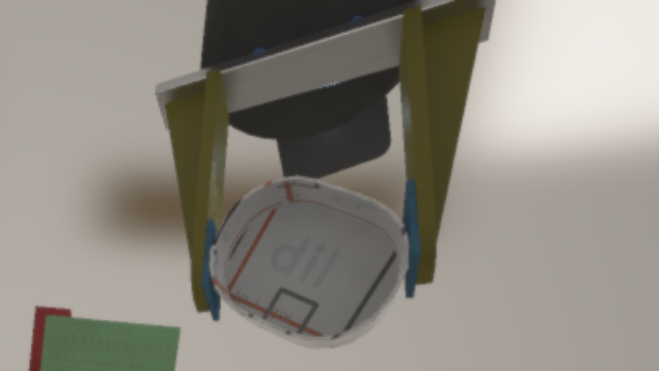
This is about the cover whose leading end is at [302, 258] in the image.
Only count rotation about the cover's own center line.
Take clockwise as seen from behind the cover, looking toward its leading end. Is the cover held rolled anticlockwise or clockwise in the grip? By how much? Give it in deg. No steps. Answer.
32° anticlockwise
